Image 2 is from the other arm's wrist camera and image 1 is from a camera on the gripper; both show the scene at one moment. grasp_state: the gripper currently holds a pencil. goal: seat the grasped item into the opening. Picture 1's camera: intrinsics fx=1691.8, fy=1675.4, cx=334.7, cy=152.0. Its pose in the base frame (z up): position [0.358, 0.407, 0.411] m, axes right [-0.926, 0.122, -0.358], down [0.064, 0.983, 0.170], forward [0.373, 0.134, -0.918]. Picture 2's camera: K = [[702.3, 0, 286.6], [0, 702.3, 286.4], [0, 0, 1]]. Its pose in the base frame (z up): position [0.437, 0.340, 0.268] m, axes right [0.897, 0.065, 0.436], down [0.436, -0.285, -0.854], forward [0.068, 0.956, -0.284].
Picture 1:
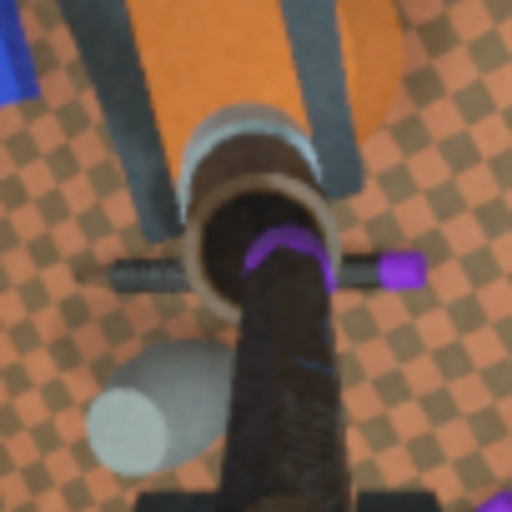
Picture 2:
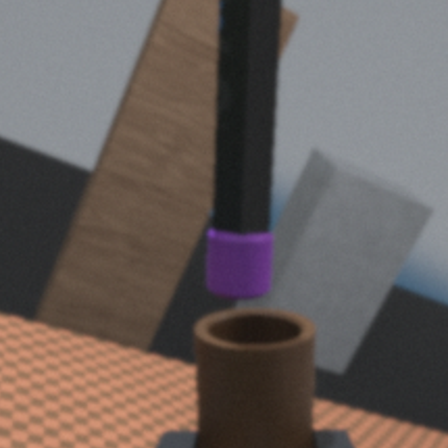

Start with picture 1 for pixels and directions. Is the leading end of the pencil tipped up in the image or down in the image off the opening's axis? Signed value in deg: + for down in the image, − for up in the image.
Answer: -1
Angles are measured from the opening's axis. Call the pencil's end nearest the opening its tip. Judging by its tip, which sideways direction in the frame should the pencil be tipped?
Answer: Left
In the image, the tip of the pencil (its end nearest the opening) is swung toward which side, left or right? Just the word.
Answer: right
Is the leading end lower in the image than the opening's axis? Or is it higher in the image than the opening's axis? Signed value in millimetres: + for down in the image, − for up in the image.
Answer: 1.0
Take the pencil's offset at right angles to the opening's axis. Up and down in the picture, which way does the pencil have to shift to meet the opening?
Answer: Up
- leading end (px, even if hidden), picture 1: (288, 266)
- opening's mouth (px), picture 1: (262, 250)
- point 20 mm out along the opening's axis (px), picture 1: (267, 284)
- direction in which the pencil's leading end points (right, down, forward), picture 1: [-0.03, -0.15, 0.99]
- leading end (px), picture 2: (238, 292)
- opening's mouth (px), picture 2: (255, 327)
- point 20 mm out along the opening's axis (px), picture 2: (255, 202)
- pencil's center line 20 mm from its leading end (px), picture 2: (244, 166)
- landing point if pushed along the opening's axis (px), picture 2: (238, 323)
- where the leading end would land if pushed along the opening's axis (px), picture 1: (286, 258)
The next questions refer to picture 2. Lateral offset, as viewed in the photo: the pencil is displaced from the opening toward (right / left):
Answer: Left
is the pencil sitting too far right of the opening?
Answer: no
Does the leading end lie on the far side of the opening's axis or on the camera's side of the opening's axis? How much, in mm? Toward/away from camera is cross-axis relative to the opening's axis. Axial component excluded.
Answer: 1.7 mm to the far side
